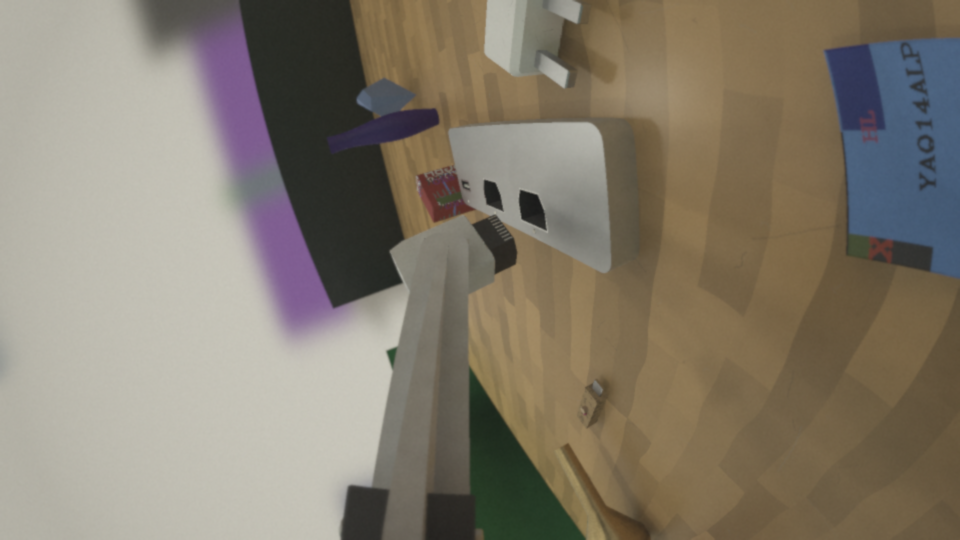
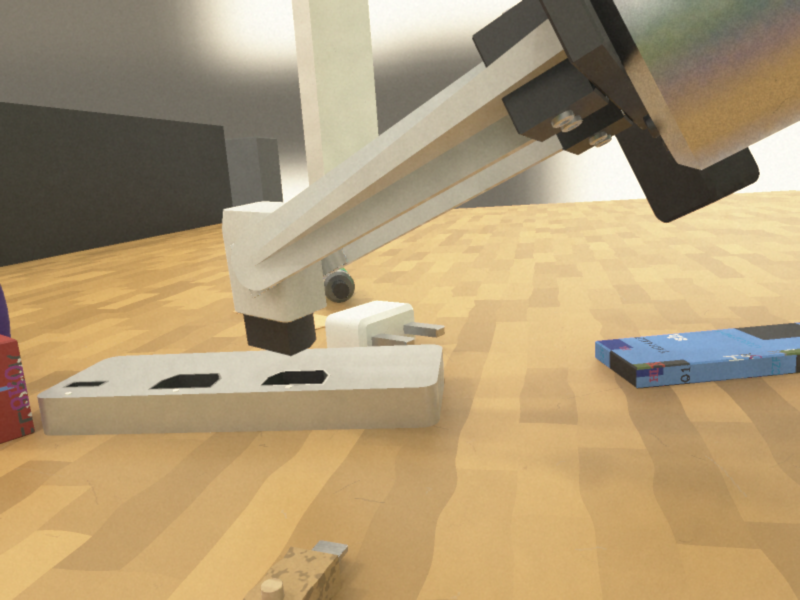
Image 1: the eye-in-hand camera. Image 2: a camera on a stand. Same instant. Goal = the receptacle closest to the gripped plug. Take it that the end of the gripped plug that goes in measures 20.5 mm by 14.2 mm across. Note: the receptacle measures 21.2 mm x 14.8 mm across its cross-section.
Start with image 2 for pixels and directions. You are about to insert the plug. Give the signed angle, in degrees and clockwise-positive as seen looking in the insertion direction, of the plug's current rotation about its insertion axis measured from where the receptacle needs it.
+32°
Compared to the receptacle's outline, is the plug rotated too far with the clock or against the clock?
with
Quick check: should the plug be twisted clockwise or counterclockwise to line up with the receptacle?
counterclockwise
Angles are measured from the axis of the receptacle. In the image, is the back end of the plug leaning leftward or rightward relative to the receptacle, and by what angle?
Leftward, 2°
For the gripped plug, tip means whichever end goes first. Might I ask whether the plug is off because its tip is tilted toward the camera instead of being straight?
No
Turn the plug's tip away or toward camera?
toward
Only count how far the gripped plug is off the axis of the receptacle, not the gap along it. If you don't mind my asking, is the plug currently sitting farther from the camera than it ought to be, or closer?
closer
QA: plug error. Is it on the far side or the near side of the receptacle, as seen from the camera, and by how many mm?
Near side, 7.7 mm
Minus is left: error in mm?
-2.6 mm
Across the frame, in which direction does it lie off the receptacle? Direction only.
left
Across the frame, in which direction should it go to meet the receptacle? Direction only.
right
